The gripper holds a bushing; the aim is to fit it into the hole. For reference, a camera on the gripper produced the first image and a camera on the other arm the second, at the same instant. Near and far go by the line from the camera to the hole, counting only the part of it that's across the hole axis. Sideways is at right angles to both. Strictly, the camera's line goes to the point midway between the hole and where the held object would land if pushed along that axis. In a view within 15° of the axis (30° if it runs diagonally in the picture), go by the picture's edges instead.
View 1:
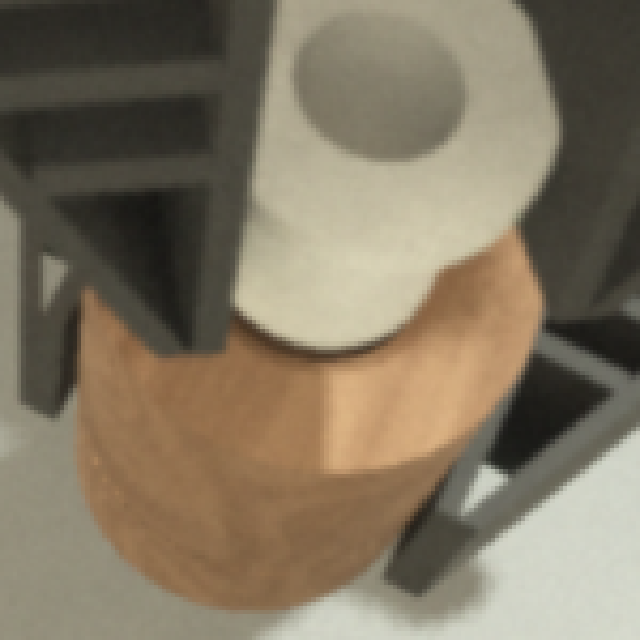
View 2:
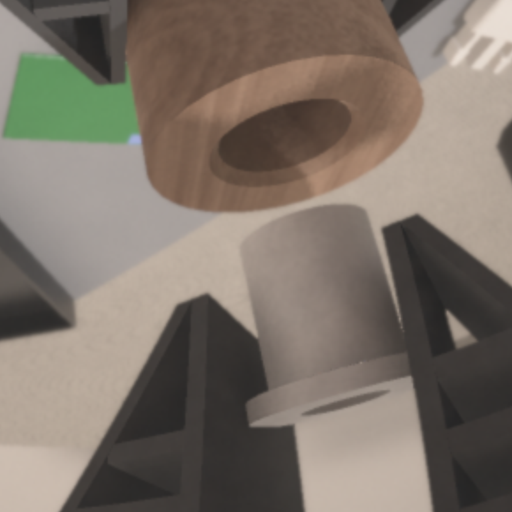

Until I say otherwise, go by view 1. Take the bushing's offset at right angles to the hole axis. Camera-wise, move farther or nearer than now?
Farther

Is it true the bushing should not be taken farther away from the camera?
No

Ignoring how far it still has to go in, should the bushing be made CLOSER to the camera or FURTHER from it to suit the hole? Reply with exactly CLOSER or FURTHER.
FURTHER
